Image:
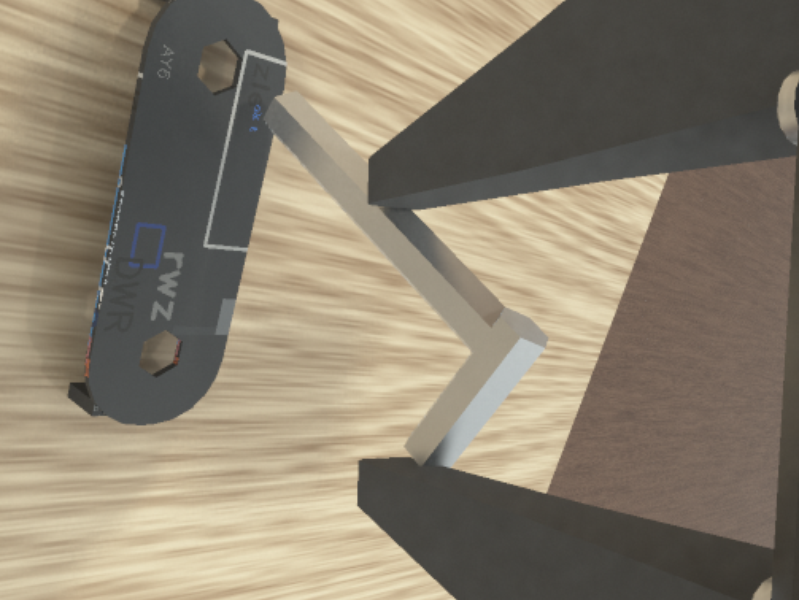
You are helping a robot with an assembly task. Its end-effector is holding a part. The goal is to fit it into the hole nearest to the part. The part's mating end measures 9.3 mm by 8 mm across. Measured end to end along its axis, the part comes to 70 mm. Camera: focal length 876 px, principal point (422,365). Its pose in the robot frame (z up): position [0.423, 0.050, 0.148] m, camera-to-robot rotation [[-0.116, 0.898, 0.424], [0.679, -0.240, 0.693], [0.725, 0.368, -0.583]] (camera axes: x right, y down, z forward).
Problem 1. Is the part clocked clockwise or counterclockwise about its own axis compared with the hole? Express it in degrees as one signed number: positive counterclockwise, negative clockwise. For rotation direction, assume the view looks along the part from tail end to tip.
-1

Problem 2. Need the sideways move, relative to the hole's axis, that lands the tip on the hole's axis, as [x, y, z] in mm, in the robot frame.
[-6.3, -8.1, 0.0]

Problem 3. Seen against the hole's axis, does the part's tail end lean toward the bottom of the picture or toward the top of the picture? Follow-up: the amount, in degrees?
21° down

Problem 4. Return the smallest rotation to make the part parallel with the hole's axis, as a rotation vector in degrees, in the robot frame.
[-4, -21, 0]

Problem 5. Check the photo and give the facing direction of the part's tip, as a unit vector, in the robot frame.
[-0.36, 0.07, -0.93]

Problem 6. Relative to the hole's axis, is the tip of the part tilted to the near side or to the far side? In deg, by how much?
1° to the near side

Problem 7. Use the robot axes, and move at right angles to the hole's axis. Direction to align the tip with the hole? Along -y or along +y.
-y

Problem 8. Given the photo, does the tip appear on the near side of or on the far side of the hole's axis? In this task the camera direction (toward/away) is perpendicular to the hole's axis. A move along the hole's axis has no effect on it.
Far side

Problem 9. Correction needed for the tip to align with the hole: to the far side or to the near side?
Near side
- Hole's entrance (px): (220,67)
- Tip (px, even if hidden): (283,110)
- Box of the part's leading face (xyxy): [265, 92, 301, 128]
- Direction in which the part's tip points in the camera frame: [-0.59, -0.68, 0.44]
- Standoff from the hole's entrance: 0.008 m
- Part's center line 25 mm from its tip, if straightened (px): (378,140)
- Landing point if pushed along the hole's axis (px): (256,102)
